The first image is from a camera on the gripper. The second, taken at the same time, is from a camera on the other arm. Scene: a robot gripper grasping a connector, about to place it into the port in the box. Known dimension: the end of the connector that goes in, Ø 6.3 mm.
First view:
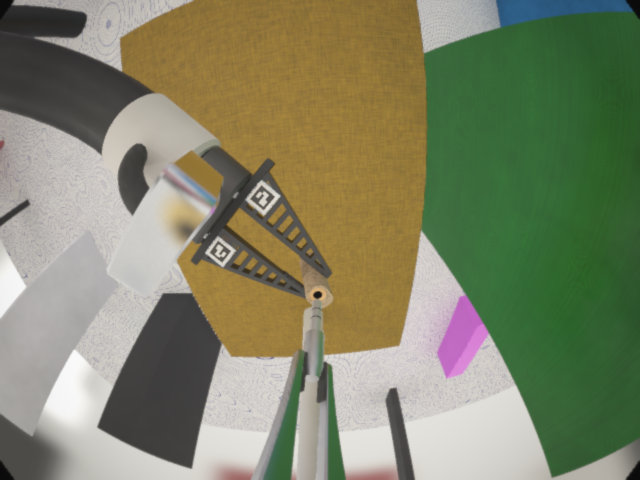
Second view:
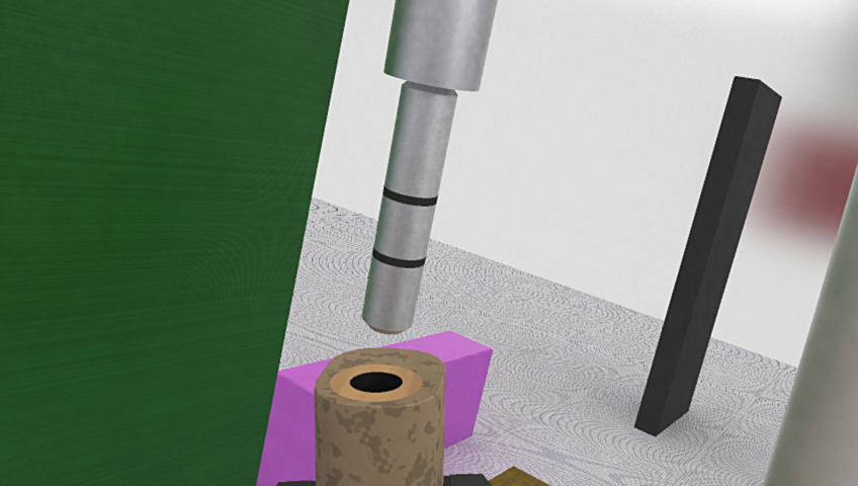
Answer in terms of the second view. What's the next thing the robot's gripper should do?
Swing the connector's back end 9° left and 6° farther from the camera, pivoting on its leading end. Shift the connector 1.2 mm left and 1.0 mm farther from the camera. Then guide it straight in.
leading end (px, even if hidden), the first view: (317, 302)
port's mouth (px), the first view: (317, 294)
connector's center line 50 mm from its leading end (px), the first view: (312, 364)
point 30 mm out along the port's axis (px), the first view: (325, 324)
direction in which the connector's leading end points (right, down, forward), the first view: [0.04, -0.42, 0.91]
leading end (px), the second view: (385, 326)
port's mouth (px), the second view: (376, 382)
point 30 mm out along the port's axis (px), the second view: (376, 141)
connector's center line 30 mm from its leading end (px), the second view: (431, 81)
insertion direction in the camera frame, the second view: [-0.02, 0.98, 0.20]
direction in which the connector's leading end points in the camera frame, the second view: [-0.18, 0.94, 0.29]
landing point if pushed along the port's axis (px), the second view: (385, 385)
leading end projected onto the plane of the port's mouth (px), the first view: (315, 295)
